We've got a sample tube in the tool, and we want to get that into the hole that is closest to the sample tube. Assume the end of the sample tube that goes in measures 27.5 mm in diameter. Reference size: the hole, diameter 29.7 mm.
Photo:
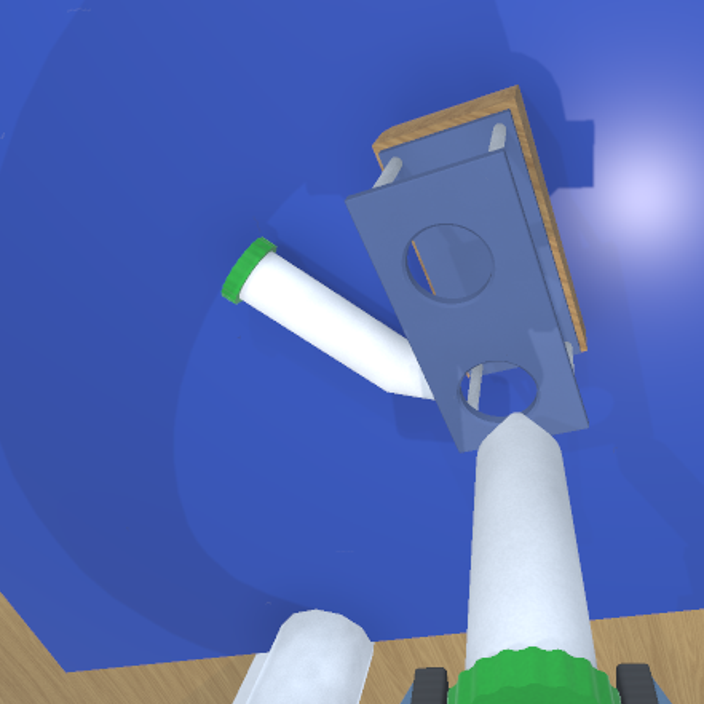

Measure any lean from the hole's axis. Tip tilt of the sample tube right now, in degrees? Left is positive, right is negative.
+2.5°
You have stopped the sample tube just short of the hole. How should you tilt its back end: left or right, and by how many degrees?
Left, 2.5°
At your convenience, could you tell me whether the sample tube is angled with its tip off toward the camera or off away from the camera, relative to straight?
Away
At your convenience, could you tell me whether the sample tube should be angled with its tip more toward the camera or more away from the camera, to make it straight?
Toward
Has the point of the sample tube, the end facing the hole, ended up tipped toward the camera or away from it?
Away from it
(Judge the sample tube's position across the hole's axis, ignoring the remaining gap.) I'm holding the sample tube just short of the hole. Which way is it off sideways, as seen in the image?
Right.
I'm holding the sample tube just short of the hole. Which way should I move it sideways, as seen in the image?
Left.
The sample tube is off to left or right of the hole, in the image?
Right
